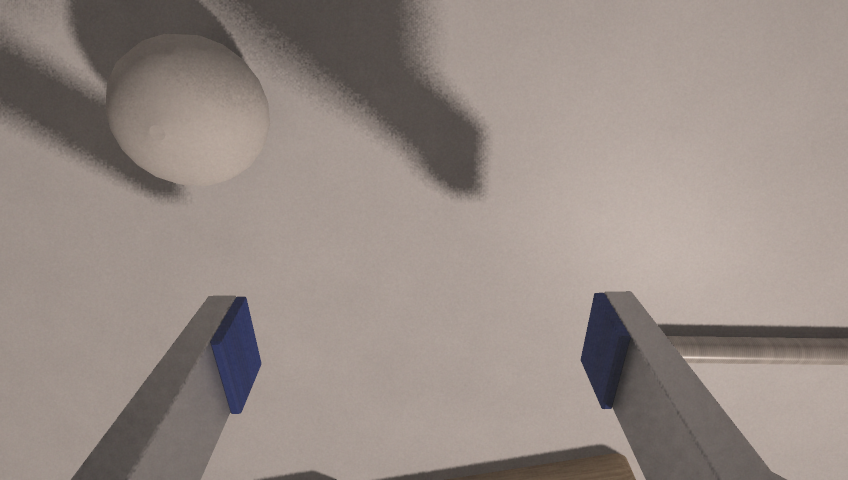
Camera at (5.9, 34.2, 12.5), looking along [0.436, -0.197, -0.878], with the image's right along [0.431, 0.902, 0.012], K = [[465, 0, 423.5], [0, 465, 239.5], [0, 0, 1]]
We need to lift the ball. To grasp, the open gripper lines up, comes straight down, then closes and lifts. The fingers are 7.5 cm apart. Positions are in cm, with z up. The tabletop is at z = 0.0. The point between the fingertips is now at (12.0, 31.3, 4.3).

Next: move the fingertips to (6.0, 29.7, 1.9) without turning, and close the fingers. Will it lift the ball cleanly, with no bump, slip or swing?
Yes

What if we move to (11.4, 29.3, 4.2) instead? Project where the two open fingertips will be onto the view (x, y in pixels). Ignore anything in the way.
(169, 339) and (494, 336)

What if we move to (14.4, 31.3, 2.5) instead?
(324, 351) and (590, 348)

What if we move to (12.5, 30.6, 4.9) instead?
(234, 375) and (571, 371)

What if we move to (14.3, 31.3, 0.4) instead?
(333, 301) and (567, 298)
